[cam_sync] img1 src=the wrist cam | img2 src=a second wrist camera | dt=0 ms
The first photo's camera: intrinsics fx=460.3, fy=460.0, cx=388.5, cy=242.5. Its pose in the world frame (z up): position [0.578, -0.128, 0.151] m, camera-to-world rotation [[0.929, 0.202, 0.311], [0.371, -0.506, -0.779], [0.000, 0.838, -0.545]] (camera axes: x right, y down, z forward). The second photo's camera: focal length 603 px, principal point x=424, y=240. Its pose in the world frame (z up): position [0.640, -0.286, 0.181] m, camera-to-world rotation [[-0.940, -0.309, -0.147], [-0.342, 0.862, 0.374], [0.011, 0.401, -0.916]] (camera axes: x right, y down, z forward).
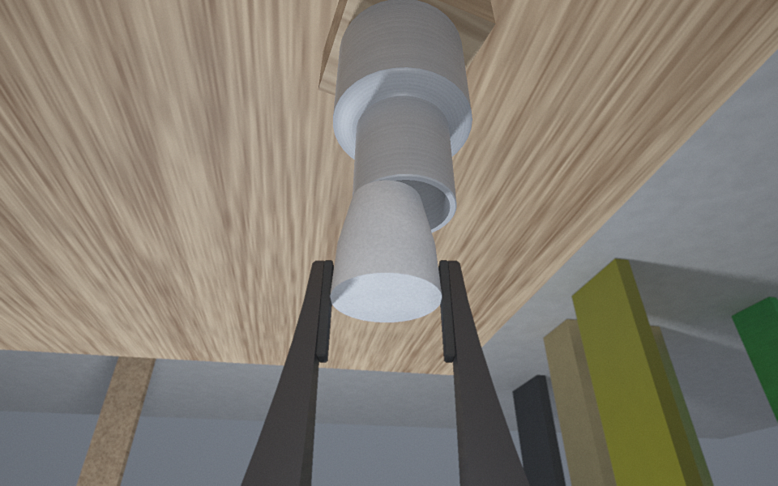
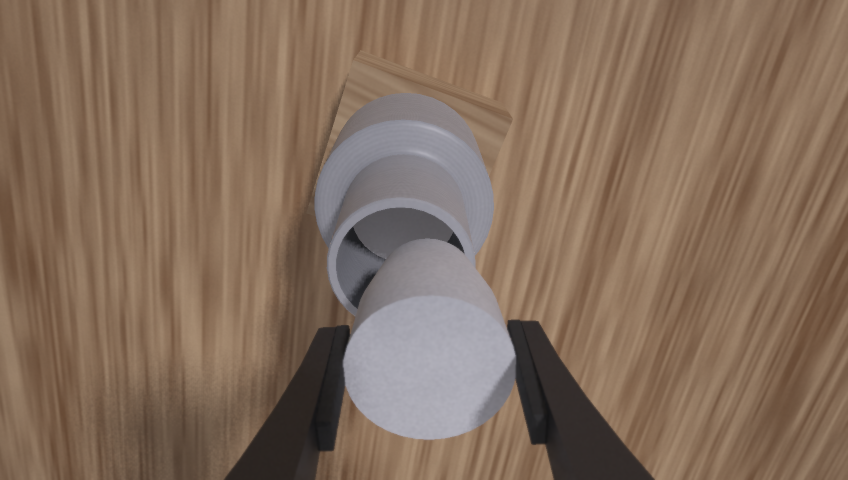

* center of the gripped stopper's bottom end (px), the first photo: x=386, y=203
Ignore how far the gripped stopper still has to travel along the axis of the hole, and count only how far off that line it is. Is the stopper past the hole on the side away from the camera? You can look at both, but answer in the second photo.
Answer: Yes
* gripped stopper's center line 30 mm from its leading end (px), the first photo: x=386, y=293
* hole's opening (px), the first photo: x=404, y=210
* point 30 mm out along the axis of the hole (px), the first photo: x=406, y=299
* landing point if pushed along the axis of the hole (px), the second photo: x=427, y=282
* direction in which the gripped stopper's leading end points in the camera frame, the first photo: [0.00, -0.84, 0.54]
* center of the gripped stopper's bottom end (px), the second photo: x=427, y=282
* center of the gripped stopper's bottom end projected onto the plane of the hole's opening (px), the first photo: x=386, y=202
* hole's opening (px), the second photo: x=401, y=268
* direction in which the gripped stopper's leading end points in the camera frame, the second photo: [-0.01, -0.40, 0.92]
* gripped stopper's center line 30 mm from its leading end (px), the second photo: x=429, y=365
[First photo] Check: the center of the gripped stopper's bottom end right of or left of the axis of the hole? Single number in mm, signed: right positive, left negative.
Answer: -5.3
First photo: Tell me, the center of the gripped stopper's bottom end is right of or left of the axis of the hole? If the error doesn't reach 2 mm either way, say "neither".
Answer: left
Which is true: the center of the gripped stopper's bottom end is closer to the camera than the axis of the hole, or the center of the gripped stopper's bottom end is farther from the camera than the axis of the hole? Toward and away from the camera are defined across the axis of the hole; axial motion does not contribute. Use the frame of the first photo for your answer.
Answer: closer
